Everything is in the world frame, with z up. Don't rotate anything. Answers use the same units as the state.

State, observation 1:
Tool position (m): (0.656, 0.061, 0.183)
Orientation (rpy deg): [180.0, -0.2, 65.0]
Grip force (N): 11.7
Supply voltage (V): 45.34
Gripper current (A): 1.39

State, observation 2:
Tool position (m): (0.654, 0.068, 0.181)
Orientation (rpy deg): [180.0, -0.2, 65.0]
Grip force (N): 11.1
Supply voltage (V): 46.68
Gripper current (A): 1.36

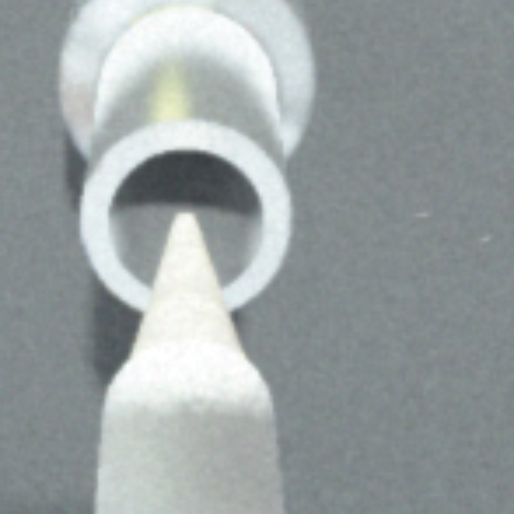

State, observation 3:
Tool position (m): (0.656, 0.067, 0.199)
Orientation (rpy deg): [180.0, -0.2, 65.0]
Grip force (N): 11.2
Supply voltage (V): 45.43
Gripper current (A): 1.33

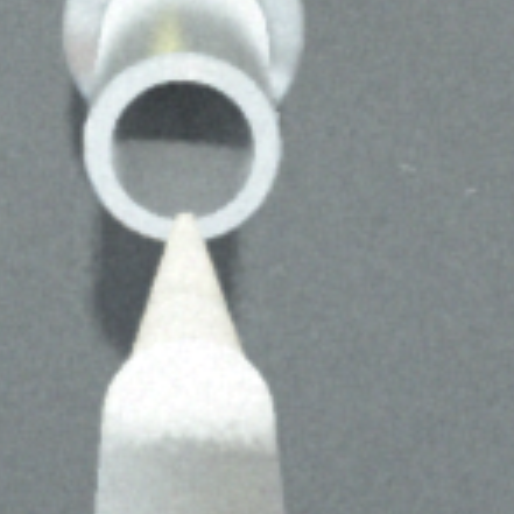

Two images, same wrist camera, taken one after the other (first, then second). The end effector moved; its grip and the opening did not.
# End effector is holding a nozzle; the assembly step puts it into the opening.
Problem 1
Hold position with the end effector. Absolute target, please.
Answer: (0.656, 0.067, 0.199)
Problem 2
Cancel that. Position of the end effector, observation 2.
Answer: (0.654, 0.068, 0.181)
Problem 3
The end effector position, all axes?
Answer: (0.656, 0.067, 0.199)
